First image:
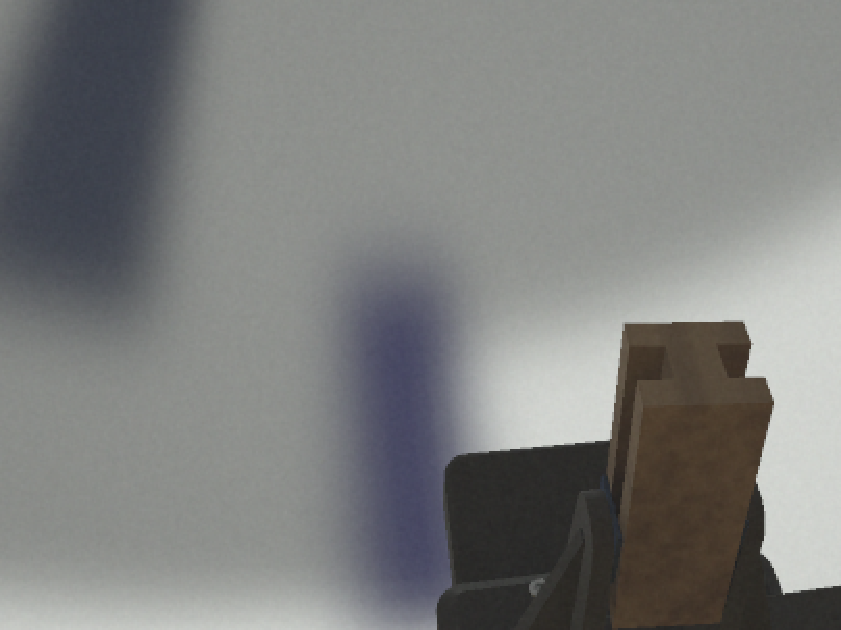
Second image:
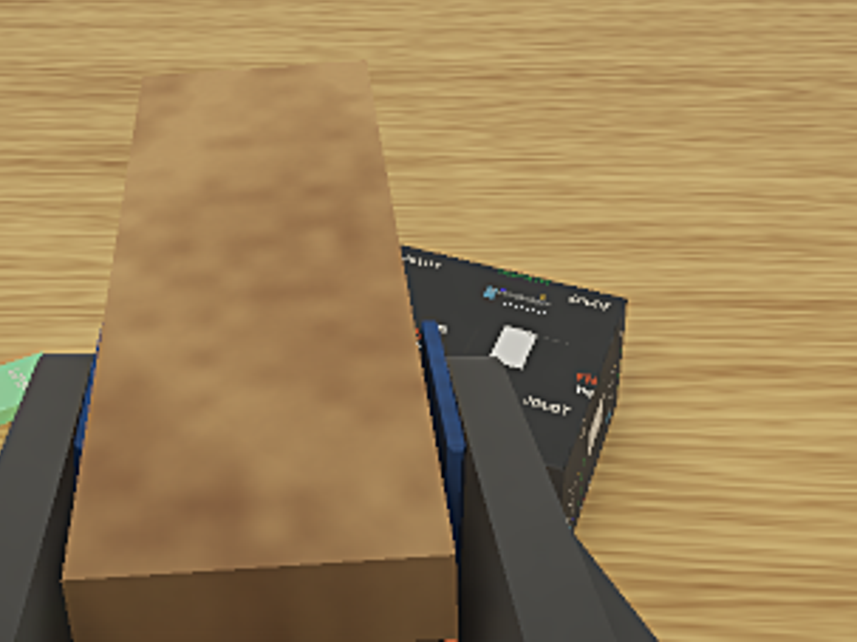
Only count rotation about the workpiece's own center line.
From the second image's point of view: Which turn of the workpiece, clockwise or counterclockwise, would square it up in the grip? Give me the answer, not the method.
Clockwise
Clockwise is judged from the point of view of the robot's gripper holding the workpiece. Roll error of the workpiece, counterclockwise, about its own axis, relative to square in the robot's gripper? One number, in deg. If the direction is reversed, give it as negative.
5
